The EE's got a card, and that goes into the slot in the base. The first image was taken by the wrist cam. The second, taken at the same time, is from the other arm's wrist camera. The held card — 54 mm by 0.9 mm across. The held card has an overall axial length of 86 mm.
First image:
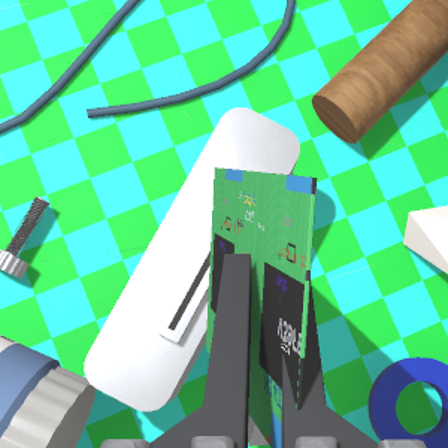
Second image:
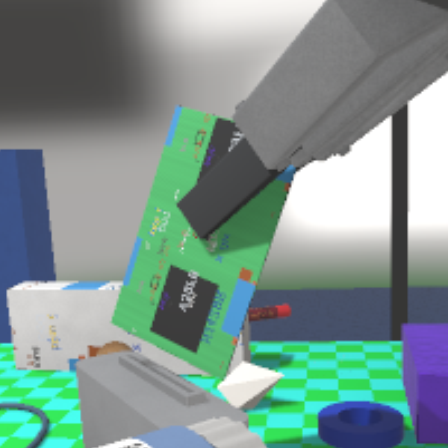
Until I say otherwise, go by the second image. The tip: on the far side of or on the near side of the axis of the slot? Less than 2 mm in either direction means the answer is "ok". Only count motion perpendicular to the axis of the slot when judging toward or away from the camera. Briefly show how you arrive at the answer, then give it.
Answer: Tip at (164, 350), slot at (157, 372)
Gap along the axis ≈ 9.1 mm
Pushed straight in, it lands at (166, 374)
Its miss has a component of 2.7 px to the near side
Scale that way ≈ 0.84 px/mm
Offset = 2.7 / 0.84 = 3.2 mm
Final answer: Near side

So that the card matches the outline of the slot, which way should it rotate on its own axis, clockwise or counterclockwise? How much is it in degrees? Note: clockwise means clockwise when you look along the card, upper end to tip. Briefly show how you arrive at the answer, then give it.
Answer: Across its tip, its midline runs from (113, 324) to (220, 379)
Matched to the slot, that would run from (137, 326) to (196, 379)
So it's rolled about 27° counterclockwise
Final answer: 27° clockwise

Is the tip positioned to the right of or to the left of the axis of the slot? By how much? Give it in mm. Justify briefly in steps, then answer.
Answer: Tip at (164, 350), slot at (157, 372)
Gap along the axis ≈ 9.1 mm
Pushed straight in, it lands at (166, 374)
Its miss has a component of 8.4 px right
Scale that way ≈ 2.69 px/mm
Offset = 8.4 / 2.69 = 3.1 mm
Final answer: 3.1 mm right

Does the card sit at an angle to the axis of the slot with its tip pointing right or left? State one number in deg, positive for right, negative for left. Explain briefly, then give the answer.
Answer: Tip at (164, 350)
50 mm back along its center line: (205, 221)
If it were straight, that would be at (154, 214)
The difference has a component of 50.8 px right
At about 2.83 px/mm, that's 50.8 / 2.83 = 18.0 mm
Its upper end leans asin(18.0 / 50) = 21° that way, so its tip points left
Final answer: -21
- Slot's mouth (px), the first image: (214, 249)
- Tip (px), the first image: (211, 259)
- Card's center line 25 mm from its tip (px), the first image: (229, 274)
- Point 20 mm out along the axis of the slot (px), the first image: (213, 238)
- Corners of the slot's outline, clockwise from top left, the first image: (252, 173), (258, 176), (174, 330), (168, 327)
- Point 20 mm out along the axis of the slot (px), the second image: (153, 320)
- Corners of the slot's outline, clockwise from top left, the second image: (126, 355), (131, 354), (194, 391), (189, 392)
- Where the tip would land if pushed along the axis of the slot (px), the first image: (212, 264)

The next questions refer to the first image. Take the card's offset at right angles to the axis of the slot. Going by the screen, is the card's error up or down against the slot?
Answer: The error is down on the screen.
